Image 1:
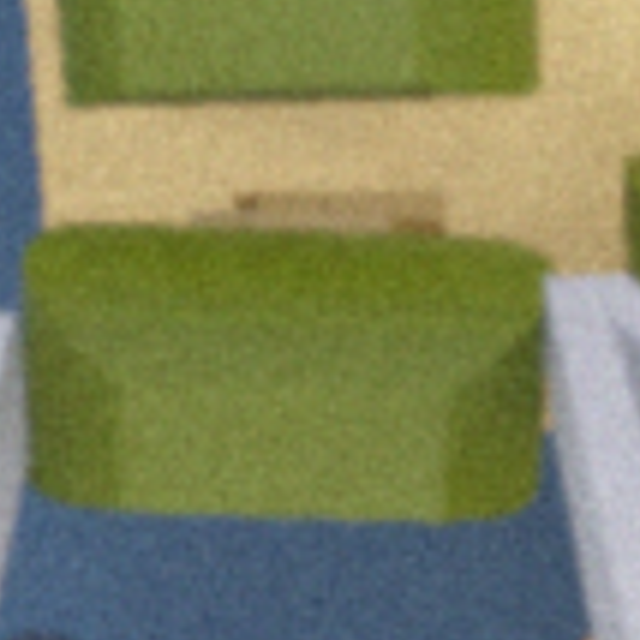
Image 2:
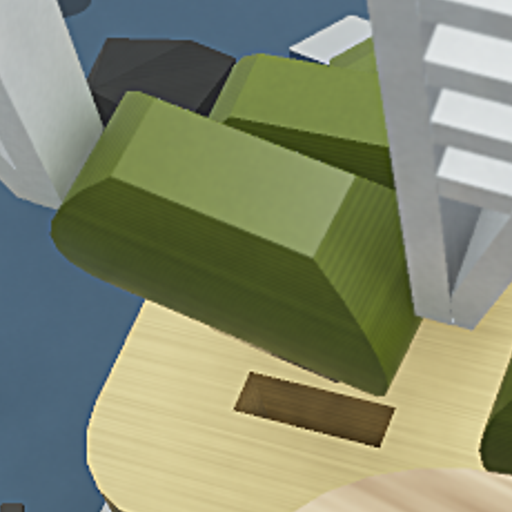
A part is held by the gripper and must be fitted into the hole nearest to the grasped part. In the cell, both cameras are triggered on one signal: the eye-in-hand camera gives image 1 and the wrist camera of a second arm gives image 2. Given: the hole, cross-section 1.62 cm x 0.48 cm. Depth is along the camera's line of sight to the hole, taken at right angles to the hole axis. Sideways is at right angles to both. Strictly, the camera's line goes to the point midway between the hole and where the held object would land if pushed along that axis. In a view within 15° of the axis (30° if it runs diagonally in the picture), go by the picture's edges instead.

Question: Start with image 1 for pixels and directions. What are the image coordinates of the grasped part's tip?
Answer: (289, 230)

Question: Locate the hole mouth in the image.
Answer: (339, 221)

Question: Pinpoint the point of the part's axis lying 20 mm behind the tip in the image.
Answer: (286, 341)

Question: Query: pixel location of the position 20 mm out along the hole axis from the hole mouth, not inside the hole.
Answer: (298, 293)

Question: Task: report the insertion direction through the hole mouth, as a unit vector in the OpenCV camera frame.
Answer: [0.12, -0.23, 0.97]

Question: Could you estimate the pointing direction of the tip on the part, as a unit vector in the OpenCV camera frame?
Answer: [-0.02, -0.34, 0.94]

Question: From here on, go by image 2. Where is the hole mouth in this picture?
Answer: (313, 408)

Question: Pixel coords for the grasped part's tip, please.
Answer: (280, 344)

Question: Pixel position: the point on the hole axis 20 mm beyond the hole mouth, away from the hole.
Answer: (273, 302)

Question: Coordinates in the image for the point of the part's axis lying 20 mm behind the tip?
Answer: (256, 260)

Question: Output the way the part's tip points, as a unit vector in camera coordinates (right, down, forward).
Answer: [0.15, 0.46, 0.87]

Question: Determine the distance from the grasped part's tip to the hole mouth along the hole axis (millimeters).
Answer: 8.9

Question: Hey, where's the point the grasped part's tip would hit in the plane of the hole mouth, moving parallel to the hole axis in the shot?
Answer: (298, 390)

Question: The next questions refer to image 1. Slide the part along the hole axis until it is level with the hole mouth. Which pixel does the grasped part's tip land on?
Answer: (307, 201)

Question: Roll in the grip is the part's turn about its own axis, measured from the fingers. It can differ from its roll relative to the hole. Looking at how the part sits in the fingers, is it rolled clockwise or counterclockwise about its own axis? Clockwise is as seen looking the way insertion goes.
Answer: clockwise

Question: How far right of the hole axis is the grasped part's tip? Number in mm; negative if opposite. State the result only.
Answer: -2.8

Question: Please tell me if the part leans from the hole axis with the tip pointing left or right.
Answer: left

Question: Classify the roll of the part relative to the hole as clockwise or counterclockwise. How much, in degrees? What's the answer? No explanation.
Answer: 6° clockwise

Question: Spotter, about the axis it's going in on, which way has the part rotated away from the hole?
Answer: Clockwise

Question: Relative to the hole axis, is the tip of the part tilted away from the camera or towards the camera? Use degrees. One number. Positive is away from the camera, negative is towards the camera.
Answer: -1

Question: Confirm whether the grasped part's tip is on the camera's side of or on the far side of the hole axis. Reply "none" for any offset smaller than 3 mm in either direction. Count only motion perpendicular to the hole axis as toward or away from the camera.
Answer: none
